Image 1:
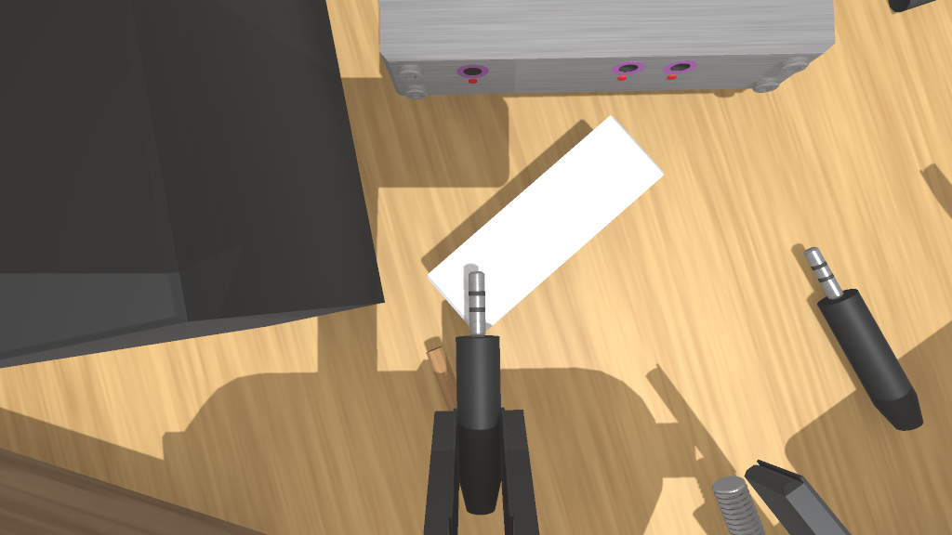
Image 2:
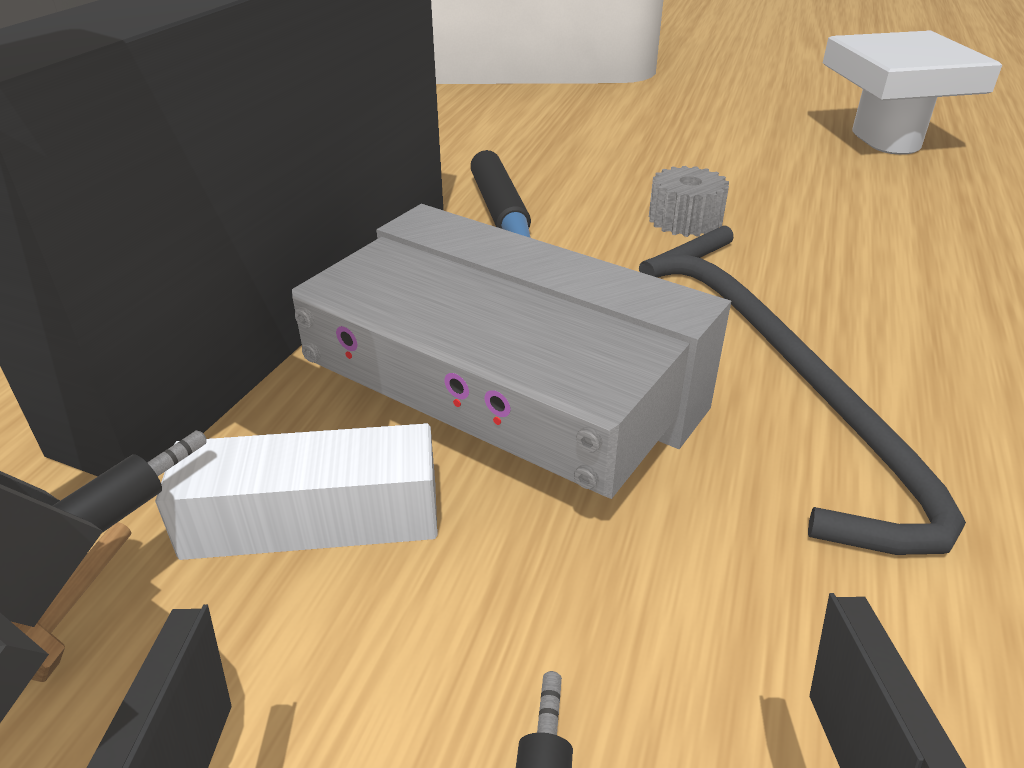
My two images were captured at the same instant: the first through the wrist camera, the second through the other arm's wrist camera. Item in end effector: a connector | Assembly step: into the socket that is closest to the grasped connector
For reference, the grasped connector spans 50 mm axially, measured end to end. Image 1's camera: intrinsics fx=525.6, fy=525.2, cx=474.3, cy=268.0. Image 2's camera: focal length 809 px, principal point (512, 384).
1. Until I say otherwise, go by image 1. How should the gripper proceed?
It's lined up and straight, so slide it straight in.
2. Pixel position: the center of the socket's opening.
(472, 71)
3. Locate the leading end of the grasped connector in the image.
(476, 271)
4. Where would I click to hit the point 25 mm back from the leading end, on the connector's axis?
(478, 388)
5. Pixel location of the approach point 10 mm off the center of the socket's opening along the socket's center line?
(473, 116)
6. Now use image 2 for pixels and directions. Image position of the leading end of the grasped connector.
(202, 436)
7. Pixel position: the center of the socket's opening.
(346, 338)
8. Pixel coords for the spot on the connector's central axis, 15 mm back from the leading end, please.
(141, 476)
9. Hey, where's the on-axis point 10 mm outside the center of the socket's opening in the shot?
(318, 358)
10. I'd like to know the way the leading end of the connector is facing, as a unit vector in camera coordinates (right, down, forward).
[0.56, -0.50, 0.66]
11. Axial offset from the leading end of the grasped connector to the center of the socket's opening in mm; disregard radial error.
44.3 mm
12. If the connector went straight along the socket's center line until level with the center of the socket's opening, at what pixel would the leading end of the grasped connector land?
(346, 337)
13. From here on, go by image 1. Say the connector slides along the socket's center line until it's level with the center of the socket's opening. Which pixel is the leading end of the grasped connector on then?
(472, 70)
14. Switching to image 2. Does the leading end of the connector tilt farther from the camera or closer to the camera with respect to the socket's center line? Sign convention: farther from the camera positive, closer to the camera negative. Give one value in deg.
0
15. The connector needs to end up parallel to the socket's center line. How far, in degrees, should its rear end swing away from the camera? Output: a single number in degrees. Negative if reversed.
0
